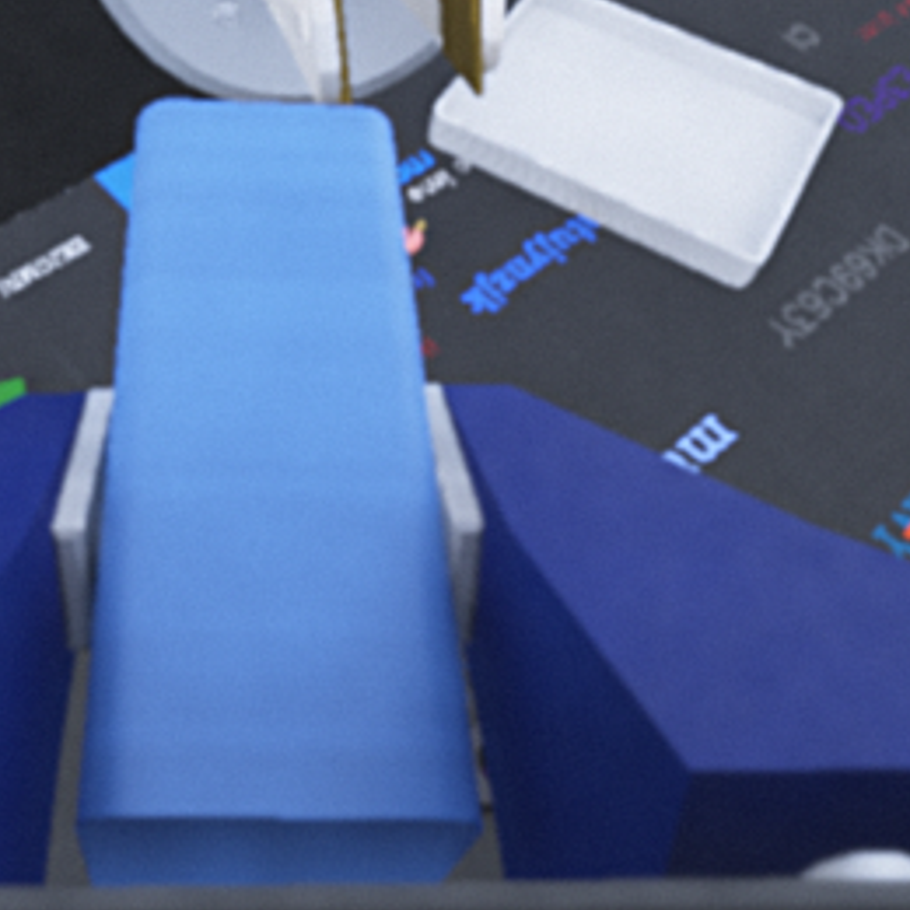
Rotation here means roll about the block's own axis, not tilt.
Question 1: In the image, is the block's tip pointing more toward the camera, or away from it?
away
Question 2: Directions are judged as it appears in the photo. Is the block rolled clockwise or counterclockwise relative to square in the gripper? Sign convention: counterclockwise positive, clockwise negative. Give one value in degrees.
-4
